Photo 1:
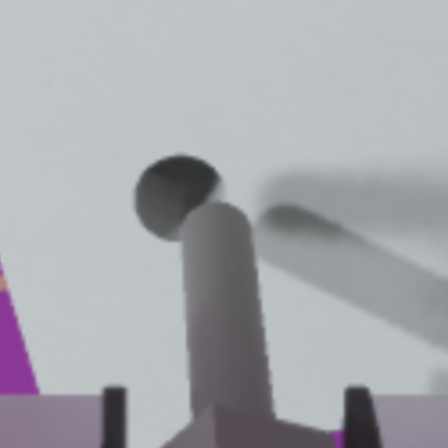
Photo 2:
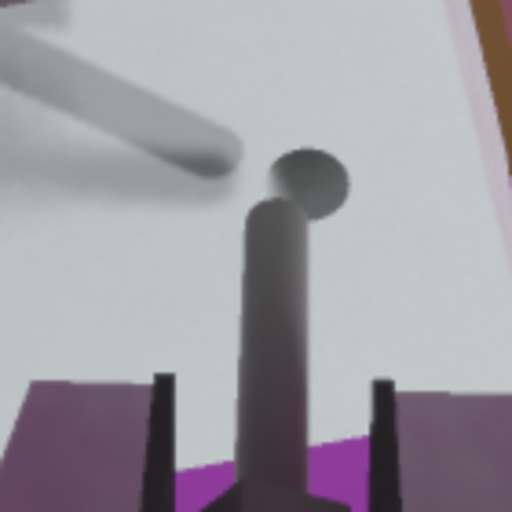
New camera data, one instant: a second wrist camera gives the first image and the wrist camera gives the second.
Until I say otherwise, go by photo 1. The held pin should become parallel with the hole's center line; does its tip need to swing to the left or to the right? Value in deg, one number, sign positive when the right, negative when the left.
0
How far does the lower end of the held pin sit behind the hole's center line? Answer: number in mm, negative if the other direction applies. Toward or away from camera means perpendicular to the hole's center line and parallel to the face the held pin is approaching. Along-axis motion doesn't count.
0
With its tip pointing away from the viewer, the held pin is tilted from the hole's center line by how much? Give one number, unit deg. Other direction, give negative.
-2
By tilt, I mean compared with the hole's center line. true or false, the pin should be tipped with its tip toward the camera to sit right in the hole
false
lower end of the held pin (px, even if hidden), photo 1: x=216, y=231
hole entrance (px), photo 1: x=180, y=199
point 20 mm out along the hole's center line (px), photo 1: x=186, y=320
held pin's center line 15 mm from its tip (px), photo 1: x=225, y=332
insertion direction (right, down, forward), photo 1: [0.01, -0.43, 0.90]
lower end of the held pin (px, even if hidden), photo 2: x=276, y=222
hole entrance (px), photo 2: x=307, y=185
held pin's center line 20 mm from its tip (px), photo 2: x=273, y=396
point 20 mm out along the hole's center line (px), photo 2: x=309, y=357
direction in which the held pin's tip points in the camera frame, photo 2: [0.03, -0.34, 0.94]
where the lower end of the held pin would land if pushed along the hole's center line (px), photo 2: x=277, y=181
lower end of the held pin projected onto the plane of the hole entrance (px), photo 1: x=213, y=202
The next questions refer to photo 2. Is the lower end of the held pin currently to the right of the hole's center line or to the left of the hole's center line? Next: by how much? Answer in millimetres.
2 mm left
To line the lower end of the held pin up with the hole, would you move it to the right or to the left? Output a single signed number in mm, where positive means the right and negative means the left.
+2
